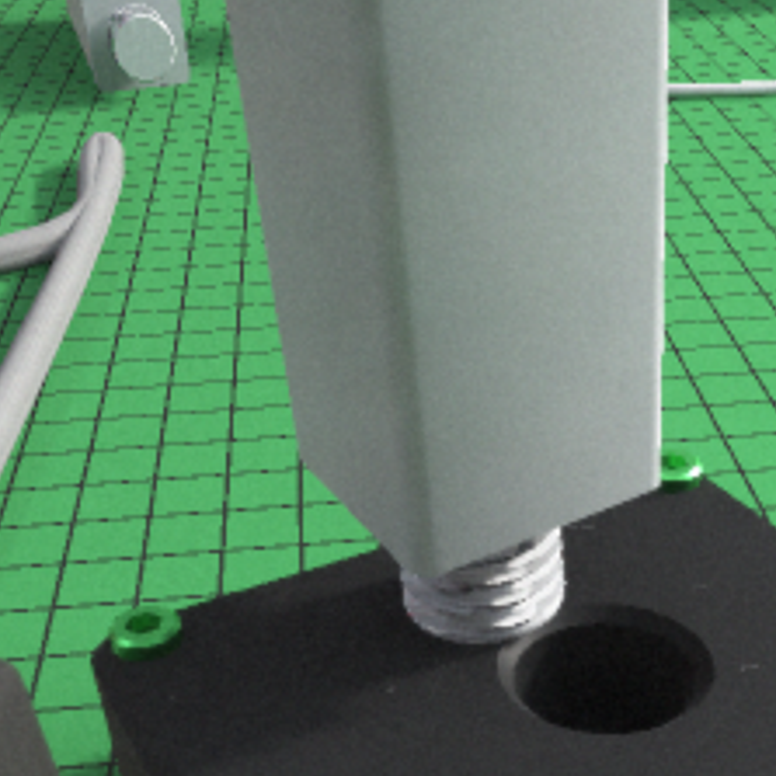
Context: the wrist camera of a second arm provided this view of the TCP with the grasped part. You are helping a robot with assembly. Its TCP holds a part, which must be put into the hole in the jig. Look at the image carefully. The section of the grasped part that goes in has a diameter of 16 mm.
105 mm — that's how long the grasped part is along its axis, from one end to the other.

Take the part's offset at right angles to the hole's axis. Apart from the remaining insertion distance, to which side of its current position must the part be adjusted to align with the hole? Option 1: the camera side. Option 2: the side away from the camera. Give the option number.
1
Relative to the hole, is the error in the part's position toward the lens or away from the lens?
Away from the lens
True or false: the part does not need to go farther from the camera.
True
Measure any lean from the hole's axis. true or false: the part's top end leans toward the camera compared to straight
true
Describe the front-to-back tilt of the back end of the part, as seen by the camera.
Leaning toward the camera
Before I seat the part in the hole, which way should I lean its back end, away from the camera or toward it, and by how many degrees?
Away from the camera, by 3 degrees.
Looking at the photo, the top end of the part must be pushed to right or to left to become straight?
right
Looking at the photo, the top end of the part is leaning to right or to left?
left
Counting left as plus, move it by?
-11.5 mm
